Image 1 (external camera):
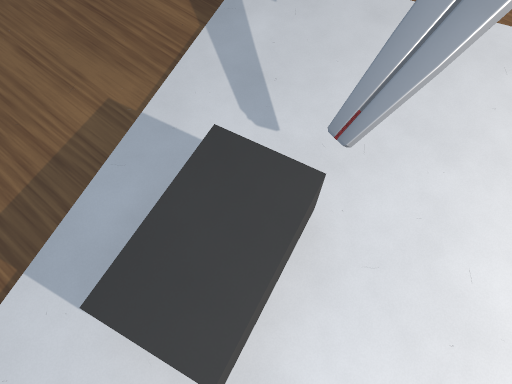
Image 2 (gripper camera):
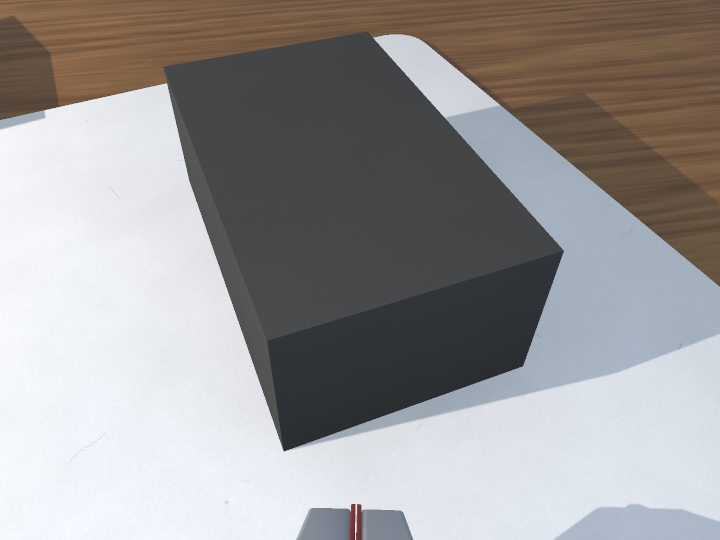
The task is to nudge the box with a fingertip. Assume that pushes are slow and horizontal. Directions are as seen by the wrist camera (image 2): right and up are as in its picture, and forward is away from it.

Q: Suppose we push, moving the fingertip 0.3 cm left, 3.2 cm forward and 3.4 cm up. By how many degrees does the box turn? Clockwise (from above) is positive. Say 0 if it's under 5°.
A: 0
